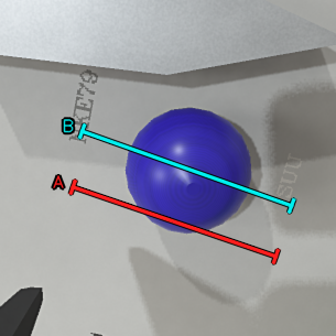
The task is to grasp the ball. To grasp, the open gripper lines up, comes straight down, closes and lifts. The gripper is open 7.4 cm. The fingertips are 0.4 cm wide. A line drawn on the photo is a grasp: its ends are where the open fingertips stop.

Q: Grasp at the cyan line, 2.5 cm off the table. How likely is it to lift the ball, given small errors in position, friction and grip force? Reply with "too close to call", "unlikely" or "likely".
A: likely
